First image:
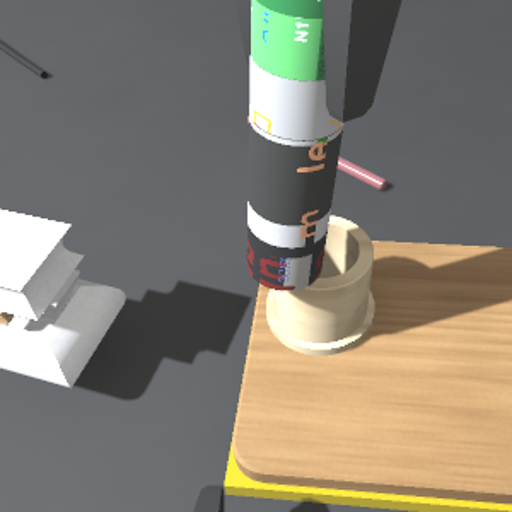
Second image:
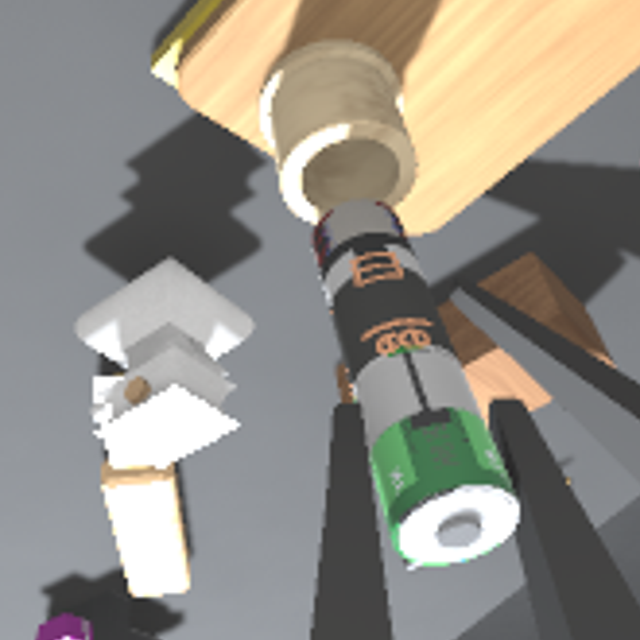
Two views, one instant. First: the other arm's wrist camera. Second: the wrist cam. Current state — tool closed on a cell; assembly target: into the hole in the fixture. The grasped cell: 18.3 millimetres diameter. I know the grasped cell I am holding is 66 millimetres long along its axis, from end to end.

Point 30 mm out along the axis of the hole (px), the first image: (322, 151)
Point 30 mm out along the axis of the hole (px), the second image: (382, 294)
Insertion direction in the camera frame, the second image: [-0.12, -0.65, 0.75]
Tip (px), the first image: (284, 264)
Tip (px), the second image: (356, 234)
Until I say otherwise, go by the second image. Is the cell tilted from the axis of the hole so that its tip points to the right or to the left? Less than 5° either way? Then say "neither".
neither
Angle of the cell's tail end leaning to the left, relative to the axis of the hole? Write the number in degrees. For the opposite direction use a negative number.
-3
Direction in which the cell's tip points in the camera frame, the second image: [-0.14, -0.57, 0.81]
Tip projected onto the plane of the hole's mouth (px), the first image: (284, 274)
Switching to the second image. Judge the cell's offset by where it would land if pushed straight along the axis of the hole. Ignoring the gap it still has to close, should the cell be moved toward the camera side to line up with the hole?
Yes
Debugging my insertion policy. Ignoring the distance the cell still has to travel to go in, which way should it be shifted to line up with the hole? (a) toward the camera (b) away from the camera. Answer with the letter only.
a
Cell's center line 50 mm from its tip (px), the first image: (301, 64)
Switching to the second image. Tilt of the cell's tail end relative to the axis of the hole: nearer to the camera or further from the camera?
Nearer
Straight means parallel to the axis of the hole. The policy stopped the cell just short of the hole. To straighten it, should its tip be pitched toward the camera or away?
Its tip should be pitched toward the camera.
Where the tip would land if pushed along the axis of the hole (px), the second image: (353, 223)
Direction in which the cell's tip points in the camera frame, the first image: [-0.07, 0.64, 0.77]
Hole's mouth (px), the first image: (321, 249)
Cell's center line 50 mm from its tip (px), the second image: (426, 439)
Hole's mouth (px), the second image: (350, 177)
